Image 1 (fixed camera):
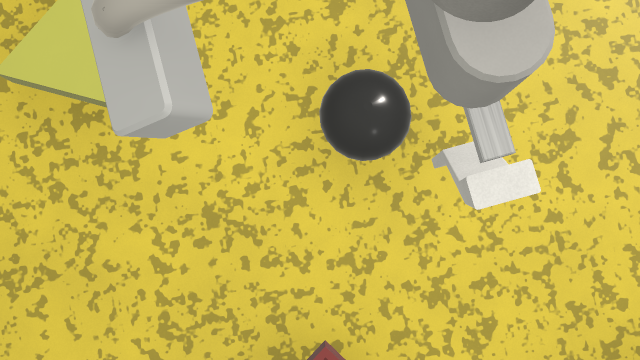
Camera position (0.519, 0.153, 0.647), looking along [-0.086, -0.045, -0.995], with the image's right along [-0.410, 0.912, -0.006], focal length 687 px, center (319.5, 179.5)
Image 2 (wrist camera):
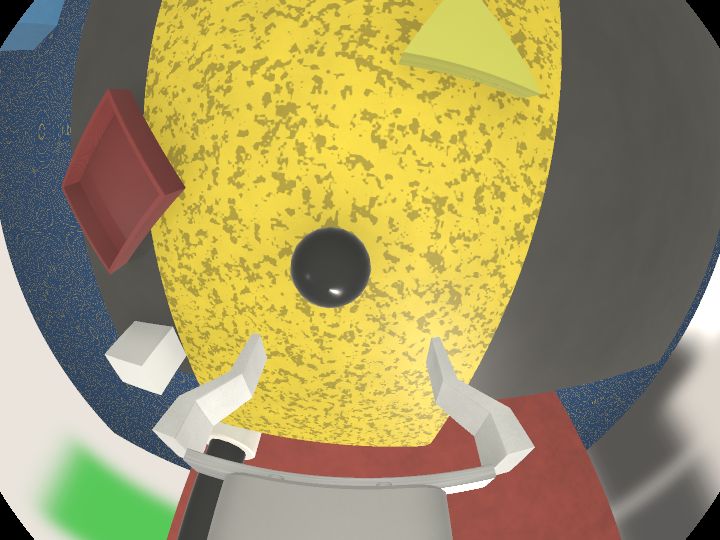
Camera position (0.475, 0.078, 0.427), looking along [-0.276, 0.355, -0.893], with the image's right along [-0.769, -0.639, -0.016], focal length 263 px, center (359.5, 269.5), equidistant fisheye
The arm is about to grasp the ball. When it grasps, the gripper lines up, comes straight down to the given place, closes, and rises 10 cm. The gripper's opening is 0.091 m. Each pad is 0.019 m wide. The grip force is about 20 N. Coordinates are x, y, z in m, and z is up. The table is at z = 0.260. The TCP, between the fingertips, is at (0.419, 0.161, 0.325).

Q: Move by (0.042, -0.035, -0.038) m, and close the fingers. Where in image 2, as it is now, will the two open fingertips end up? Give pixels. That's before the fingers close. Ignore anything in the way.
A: (253, 232) and (409, 231)

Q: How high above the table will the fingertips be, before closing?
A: 0.027 m

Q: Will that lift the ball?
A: No

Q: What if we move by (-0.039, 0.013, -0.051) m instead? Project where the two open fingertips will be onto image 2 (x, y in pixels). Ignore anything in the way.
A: (319, 336) and (436, 336)

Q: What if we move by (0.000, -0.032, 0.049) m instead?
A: (262, 392) and (512, 387)

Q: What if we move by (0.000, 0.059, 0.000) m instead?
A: (230, 387) and (359, 399)

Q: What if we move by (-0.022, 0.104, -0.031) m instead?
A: (247, 393) and (345, 402)

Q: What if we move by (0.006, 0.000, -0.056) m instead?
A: (281, 289) and (407, 291)

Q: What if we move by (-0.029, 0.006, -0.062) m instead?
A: (316, 316) and (431, 316)

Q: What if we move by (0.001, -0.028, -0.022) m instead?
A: (295, 294) and (454, 294)

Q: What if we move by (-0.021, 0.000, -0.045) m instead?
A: (307, 318) and (435, 319)
